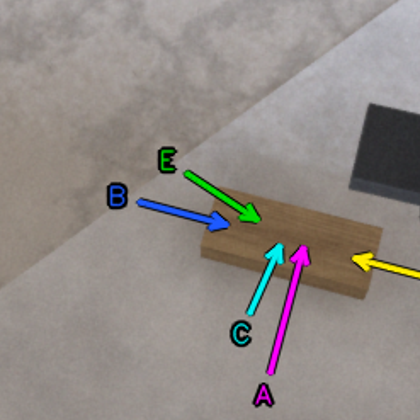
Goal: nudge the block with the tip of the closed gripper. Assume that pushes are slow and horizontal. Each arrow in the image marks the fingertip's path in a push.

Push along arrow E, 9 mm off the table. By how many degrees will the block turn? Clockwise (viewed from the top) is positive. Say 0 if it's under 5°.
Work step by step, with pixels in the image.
The push goes from (187, 173) to (256, 219).
In the image, it goes mostly right.
The center of mass is at (290, 242).
The push's line passes through the center of mass.
Pushing right, through the center of mass, slides it with almost no turn.
Answer: 0
